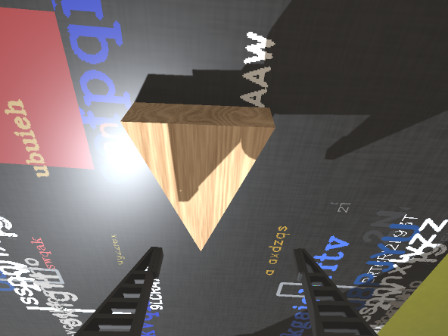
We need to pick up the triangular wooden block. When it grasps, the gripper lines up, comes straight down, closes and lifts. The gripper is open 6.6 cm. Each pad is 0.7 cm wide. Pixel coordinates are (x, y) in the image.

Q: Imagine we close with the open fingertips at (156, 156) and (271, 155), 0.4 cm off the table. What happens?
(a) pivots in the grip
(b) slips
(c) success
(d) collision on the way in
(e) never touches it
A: c
